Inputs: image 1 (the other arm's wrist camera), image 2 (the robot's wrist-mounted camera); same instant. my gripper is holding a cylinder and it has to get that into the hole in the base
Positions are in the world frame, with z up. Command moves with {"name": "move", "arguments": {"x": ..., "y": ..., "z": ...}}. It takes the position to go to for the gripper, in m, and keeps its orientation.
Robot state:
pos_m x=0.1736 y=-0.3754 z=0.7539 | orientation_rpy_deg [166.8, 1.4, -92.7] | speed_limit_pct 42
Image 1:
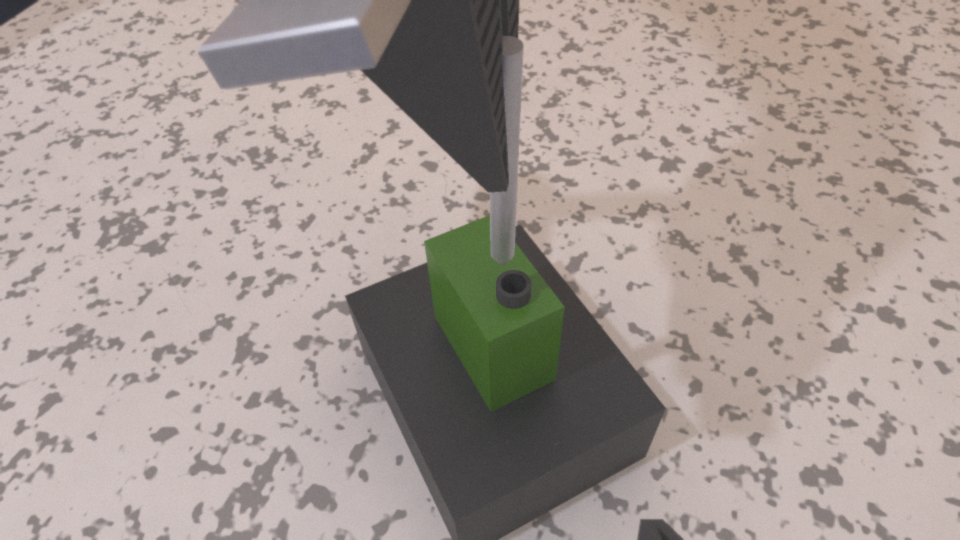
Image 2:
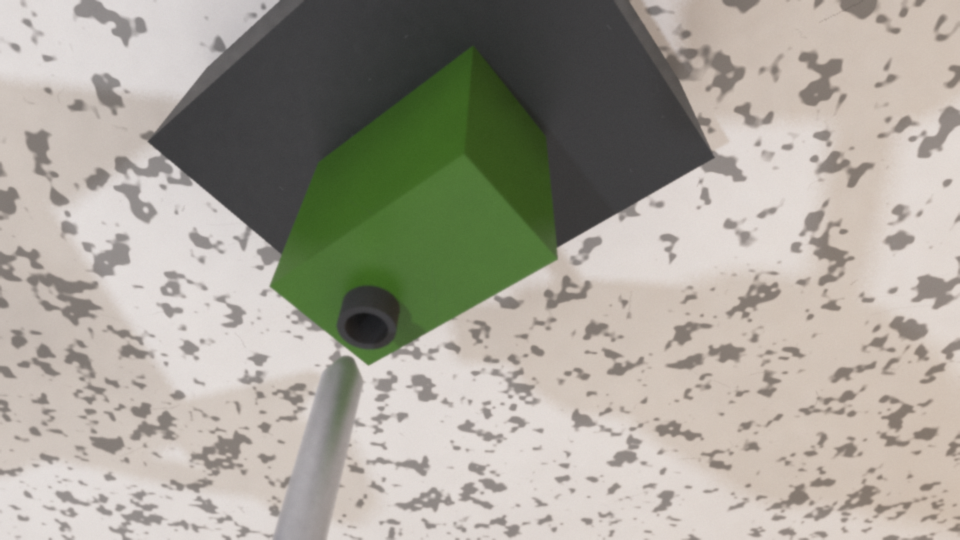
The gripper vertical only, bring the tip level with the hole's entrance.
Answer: {"name": "move", "arguments": {"x": 0.1736, "y": -0.3754, "z": 0.7424}}
